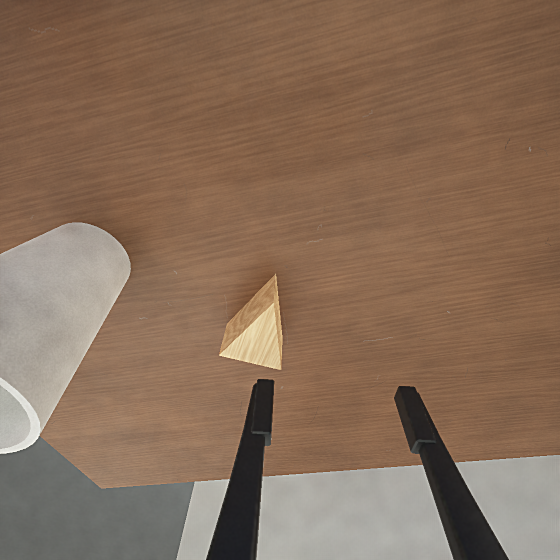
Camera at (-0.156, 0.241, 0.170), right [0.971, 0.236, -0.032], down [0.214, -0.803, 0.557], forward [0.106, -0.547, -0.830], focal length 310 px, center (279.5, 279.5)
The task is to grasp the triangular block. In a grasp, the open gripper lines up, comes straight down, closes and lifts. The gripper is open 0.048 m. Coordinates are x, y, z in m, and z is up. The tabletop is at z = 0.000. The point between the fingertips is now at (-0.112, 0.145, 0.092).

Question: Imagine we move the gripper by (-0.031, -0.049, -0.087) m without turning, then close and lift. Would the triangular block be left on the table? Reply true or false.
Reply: false

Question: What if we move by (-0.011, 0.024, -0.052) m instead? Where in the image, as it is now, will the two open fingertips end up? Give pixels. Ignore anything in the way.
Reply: (267, 262) and (365, 267)

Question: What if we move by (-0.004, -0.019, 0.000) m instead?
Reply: (253, 411) and (366, 417)
